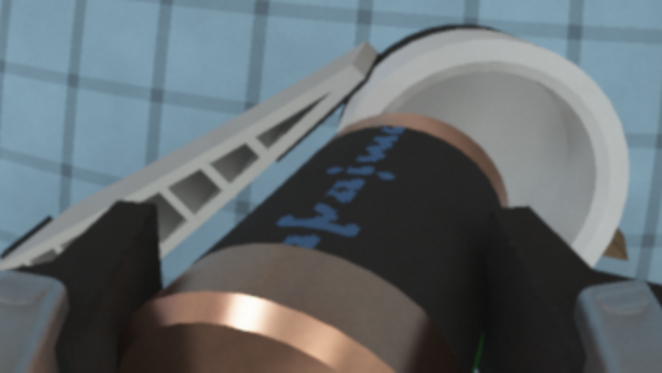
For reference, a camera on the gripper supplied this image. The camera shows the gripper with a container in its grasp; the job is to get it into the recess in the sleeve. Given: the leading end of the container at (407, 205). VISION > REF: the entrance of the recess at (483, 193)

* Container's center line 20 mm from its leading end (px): (373, 263)
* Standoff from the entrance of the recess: 5.2 mm
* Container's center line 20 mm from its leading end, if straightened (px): (414, 254)
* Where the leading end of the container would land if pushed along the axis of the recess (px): (405, 195)
